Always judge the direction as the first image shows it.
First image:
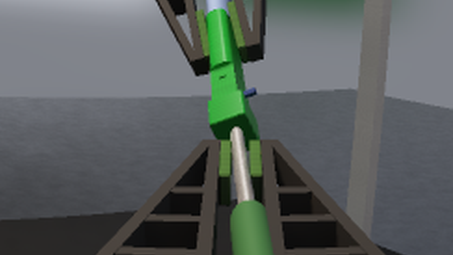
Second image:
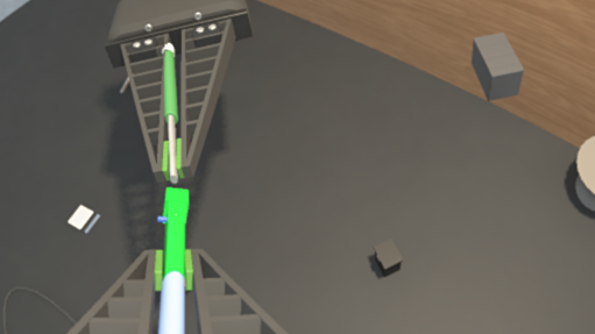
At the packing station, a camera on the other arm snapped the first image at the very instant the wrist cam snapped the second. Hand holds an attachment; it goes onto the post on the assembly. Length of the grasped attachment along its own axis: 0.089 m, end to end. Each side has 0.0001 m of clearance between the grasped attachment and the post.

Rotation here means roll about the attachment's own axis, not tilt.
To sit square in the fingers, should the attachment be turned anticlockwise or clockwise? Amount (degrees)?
8° clockwise
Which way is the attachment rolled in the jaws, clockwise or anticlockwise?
anticlockwise
